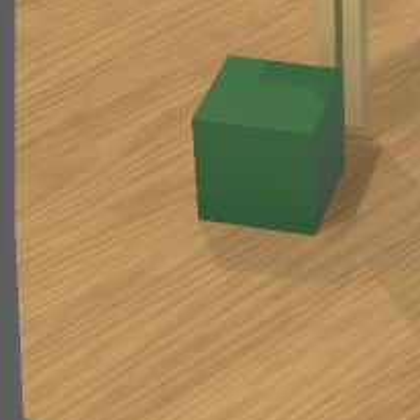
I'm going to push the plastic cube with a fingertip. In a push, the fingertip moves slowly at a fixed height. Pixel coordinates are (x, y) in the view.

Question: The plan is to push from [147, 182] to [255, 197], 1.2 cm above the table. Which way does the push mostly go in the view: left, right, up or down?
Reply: right

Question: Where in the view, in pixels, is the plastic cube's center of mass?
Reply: [271, 144]

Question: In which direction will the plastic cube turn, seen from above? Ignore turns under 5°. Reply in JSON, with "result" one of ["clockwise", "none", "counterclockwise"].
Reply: {"result": "counterclockwise"}
